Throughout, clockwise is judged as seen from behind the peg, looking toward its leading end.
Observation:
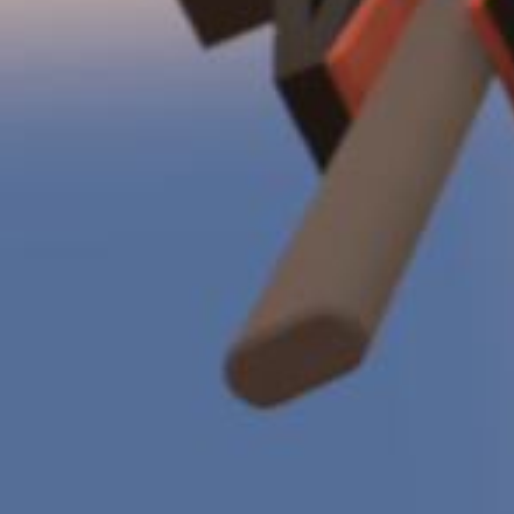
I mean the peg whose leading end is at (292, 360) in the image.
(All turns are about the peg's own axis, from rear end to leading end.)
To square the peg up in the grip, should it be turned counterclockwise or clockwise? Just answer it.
counterclockwise
